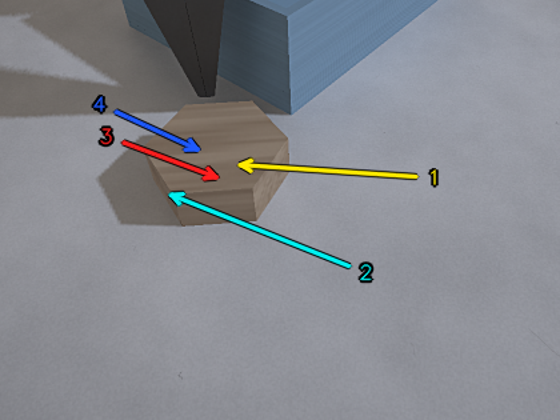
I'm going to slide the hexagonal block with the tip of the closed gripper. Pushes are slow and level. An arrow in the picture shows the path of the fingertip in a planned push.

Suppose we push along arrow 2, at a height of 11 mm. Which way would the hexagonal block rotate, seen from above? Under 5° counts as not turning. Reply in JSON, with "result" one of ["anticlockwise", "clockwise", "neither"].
{"result": "clockwise"}
